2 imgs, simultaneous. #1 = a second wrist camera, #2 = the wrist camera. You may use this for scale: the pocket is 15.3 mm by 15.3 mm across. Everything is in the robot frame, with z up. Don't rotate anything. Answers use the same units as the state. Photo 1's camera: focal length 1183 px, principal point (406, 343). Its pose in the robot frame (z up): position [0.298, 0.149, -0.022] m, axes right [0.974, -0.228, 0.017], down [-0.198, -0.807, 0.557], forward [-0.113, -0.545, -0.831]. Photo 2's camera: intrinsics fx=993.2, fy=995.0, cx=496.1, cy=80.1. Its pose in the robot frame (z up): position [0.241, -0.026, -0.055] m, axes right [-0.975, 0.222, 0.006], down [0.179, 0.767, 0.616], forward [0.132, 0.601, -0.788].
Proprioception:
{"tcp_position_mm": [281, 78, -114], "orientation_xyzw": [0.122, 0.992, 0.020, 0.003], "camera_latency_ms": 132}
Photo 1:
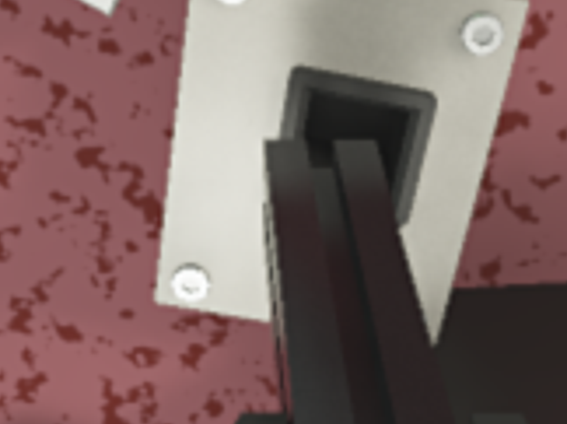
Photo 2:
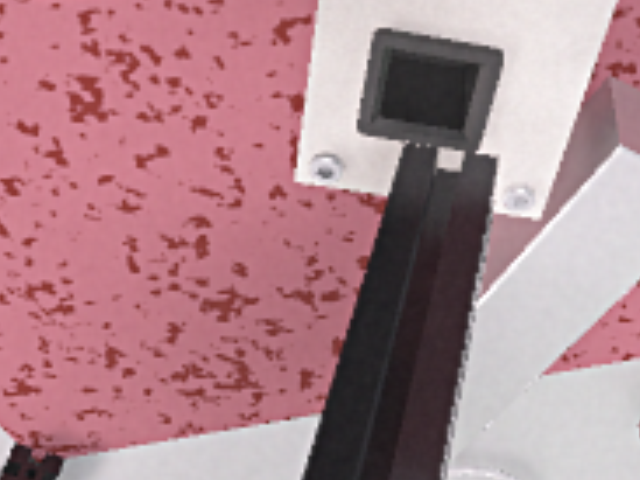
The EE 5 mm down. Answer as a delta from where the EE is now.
[0, 0, -5]

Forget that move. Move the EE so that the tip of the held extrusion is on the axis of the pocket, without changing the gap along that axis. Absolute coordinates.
[284, 74, -114]
